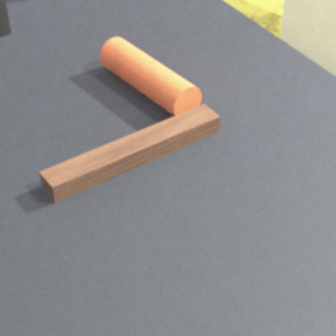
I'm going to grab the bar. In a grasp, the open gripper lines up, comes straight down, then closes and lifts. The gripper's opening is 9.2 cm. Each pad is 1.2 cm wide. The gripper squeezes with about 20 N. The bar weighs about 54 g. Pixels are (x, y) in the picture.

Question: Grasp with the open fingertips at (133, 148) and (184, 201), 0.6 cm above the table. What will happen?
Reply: A finger hits the bar on the way in.
